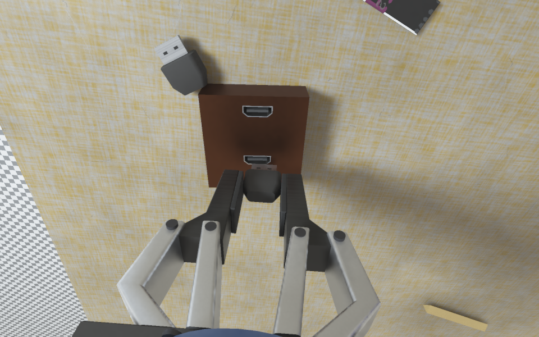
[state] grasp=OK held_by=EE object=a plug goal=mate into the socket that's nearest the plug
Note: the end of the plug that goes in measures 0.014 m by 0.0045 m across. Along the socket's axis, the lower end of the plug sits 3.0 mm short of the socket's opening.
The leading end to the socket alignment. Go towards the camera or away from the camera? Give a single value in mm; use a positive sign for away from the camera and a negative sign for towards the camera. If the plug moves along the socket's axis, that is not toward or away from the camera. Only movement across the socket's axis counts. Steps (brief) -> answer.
Leading end at (264,167), socket at (257,160)
Gap along the axis ≈ 3.0 mm
Pushed straight in, it lands at (264,164)
Its miss has a component of 4.2 px away from the camera
Scale that way ≈ 1.44 px/mm
Offset = 4.2 / 1.44 = 2.9 mm
Answer: -2.9

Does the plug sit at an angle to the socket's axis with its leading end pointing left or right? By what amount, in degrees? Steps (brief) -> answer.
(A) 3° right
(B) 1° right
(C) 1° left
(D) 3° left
Leading end at (264,167)
20 mm back along its center line: (261,189)
If it were straight, that would be at (264,189)
The difference has a component of 2.3 px left
At about 1.94 px/mm, that's 2.3 / 1.94 = 1.2 mm
Its back end leans asin(1.2 / 20) = 3° that way, so its leading end points right
Answer: A

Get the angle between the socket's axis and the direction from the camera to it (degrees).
33°
